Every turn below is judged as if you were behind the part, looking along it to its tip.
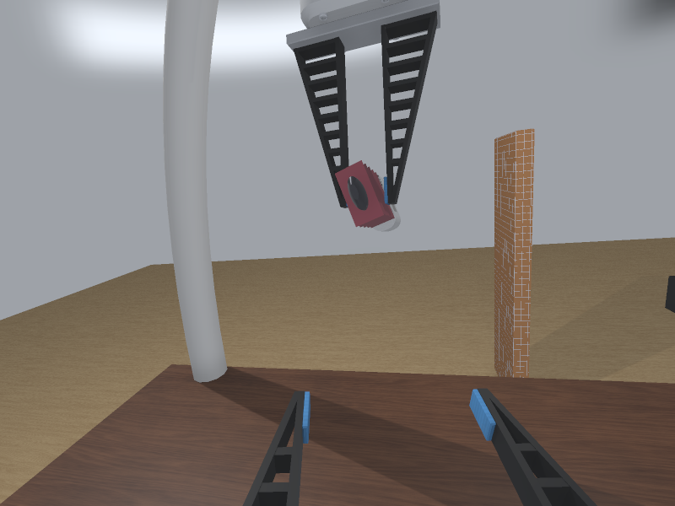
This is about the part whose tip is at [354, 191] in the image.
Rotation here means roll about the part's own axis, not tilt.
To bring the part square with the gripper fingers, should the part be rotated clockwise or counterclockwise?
counterclockwise
